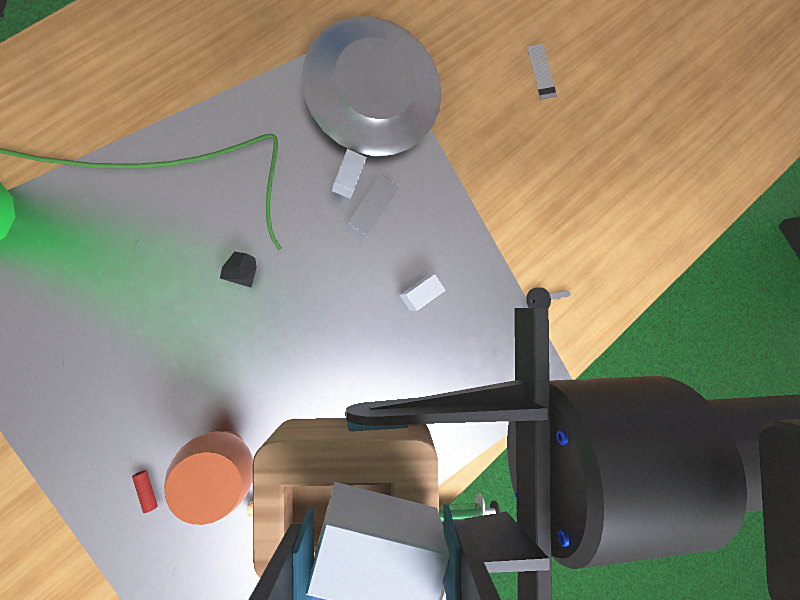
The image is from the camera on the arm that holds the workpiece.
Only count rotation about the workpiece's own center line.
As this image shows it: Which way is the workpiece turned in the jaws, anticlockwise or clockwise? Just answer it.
Clockwise
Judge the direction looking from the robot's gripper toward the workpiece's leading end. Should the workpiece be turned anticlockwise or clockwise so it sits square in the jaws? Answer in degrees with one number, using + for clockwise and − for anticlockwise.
-16
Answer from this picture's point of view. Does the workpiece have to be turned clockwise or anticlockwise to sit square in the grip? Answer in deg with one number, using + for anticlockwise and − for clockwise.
16
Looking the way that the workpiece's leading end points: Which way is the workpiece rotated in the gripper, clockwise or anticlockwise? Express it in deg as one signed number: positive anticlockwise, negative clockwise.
-16
